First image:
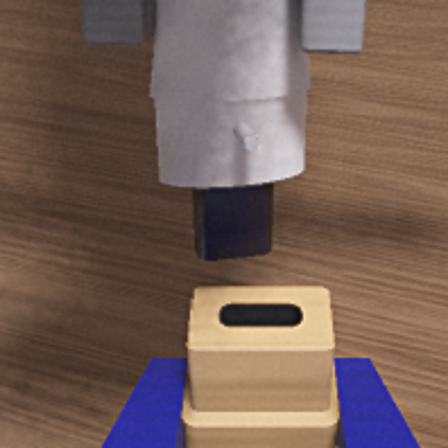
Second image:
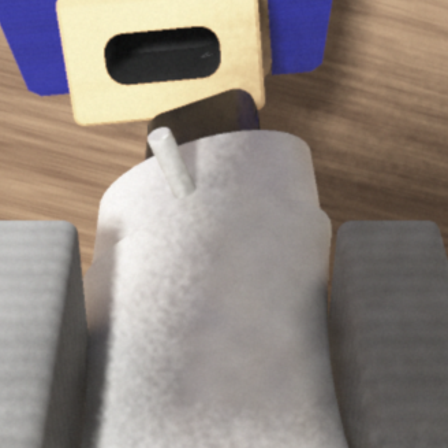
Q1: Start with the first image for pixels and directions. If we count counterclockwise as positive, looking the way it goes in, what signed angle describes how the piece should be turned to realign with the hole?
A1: -15°
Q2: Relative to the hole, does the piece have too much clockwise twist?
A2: No.
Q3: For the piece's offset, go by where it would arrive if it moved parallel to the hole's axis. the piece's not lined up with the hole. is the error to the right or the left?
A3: to the left
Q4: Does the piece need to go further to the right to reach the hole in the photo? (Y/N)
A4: Y
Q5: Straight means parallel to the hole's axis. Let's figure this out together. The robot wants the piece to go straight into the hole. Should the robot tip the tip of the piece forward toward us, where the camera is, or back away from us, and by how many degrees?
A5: Back away from us, 9 degrees.
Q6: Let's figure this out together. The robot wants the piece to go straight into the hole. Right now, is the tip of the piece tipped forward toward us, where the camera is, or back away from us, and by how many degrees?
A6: Forward toward us, 9 degrees.
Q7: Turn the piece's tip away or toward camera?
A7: away
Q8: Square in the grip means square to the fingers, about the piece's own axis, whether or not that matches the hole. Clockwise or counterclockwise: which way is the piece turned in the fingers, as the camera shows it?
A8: counterclockwise
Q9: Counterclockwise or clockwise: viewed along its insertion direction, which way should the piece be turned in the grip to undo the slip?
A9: It should be turned clockwise in the grip.
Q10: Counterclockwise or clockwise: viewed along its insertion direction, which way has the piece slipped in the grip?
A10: It has slipped counterclockwise in the grip.
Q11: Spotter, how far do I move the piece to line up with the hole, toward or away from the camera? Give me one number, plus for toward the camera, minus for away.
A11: +4.4 mm
